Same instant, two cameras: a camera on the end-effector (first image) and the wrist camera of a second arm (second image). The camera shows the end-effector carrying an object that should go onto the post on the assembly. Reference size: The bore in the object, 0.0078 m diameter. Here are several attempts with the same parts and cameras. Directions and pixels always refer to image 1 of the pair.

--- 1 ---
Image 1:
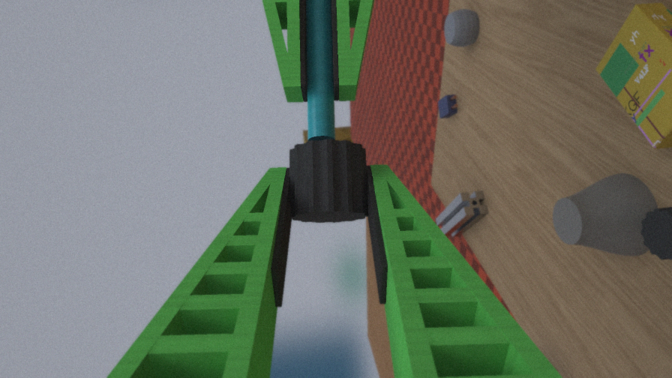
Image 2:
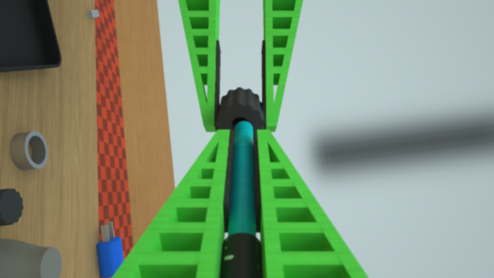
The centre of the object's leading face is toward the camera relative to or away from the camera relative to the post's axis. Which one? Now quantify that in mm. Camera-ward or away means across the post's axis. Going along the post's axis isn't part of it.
Toward, 0.1 mm
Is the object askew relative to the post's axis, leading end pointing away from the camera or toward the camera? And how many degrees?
0.0°
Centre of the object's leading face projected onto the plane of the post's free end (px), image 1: [327, 140]

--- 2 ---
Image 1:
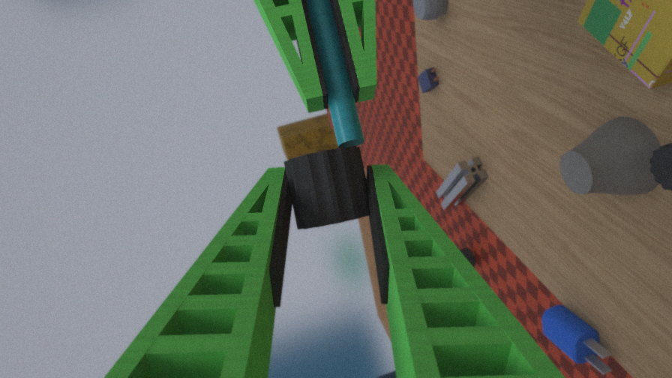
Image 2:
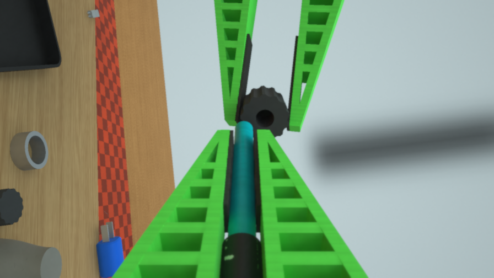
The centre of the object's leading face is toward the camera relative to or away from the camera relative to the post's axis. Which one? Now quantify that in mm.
Toward, 4.3 mm
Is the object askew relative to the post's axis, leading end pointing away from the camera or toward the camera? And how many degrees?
Toward, 9.6°
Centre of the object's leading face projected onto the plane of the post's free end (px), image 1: [320, 146]

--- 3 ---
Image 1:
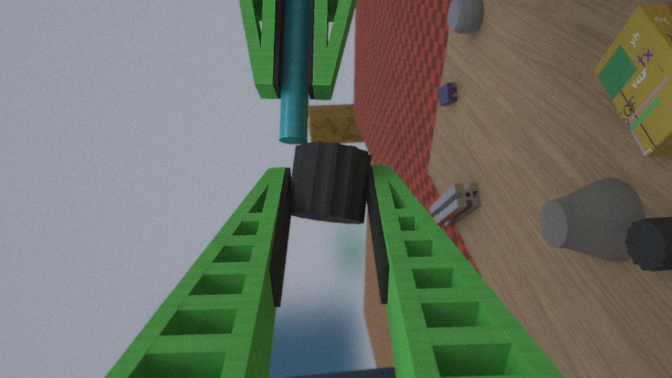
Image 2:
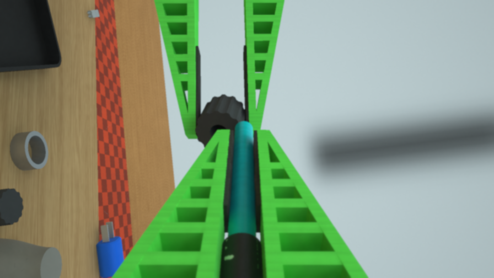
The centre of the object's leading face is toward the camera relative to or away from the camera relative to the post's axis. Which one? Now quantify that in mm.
Away, 2.3 mm
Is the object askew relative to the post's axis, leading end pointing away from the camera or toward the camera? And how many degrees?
Toward, 0.6°
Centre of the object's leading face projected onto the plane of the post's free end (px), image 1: [333, 144]

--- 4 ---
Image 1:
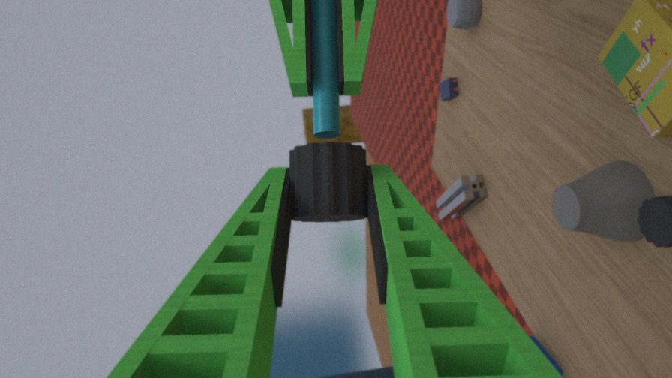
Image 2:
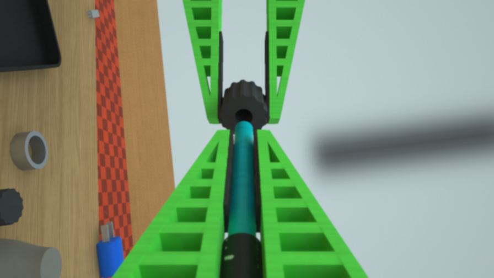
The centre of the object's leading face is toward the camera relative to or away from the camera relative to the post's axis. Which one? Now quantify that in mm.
Toward, 2.9 mm
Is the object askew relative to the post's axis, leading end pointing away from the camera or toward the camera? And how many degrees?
0.0°
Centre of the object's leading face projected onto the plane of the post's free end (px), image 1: [327, 132]

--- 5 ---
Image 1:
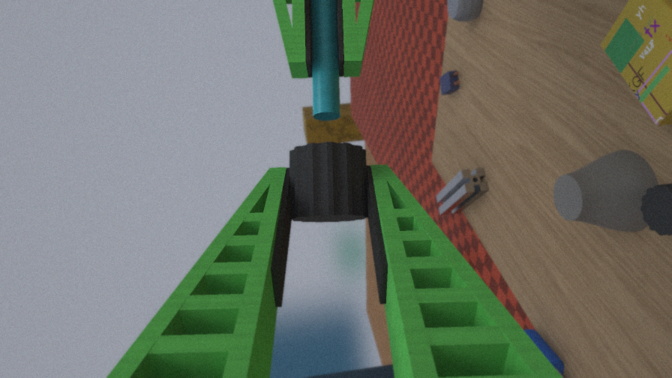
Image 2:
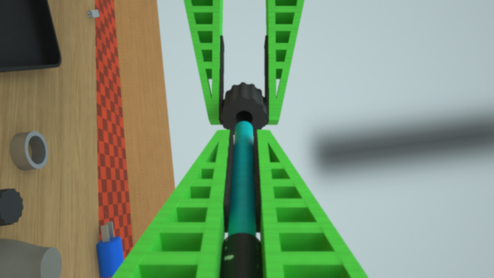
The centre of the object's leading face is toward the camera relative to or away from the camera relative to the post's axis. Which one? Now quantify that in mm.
0.0 mm
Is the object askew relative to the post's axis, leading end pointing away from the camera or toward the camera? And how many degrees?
0.0°
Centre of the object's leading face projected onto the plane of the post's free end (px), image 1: [326, 116]
